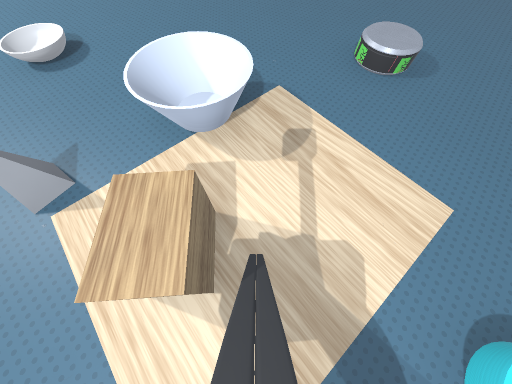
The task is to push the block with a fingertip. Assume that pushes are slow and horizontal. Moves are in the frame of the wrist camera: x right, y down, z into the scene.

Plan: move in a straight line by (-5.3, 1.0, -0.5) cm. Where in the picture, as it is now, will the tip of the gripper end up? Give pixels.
(185, 275)

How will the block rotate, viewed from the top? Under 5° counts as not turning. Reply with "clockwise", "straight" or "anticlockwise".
clockwise
